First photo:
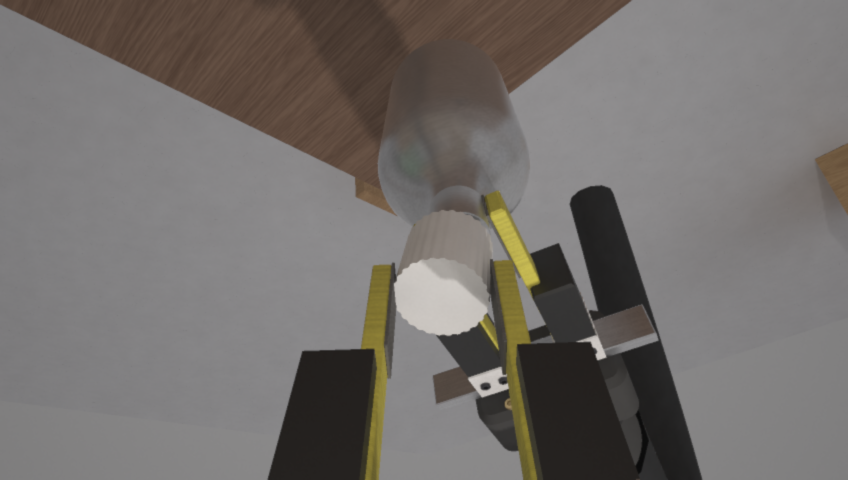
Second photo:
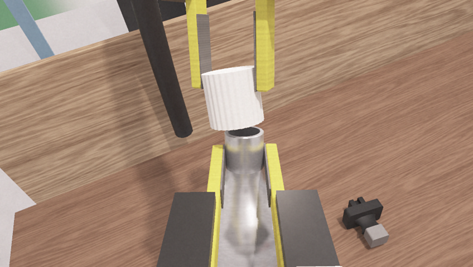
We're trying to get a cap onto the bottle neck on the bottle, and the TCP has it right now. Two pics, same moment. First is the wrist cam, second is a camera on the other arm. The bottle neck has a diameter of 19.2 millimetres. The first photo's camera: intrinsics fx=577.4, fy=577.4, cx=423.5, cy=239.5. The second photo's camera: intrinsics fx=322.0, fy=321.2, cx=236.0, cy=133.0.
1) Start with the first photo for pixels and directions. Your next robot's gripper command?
Swing the cap's tail end 7° right, pivoting on its leading end. Shift the cap 3.4 mm right. Then guide it straight on.
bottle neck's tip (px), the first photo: (460, 239)
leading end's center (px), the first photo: (449, 247)
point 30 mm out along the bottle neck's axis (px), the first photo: (465, 298)
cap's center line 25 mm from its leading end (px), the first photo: (440, 297)
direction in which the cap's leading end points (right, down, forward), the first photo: [0.13, -0.53, 0.84]
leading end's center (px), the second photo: (237, 122)
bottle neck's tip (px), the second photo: (244, 131)
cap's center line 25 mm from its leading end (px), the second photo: (229, 70)
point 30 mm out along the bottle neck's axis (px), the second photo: (242, 68)
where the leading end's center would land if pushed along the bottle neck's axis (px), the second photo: (237, 130)
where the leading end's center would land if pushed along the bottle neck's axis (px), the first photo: (449, 240)
